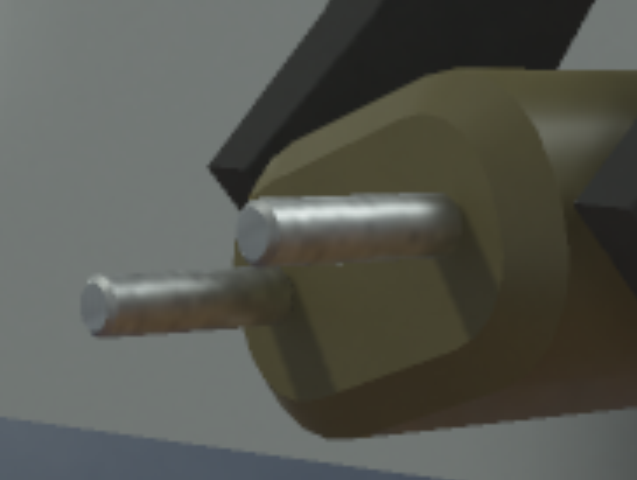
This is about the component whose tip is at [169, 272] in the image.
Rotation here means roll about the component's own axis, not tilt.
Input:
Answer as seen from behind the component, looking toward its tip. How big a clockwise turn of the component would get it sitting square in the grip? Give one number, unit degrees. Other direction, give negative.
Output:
-20.1
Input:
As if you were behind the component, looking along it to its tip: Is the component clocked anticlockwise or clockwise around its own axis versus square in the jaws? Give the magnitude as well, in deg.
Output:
clockwise, 20.1 deg
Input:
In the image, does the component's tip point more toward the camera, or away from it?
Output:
toward
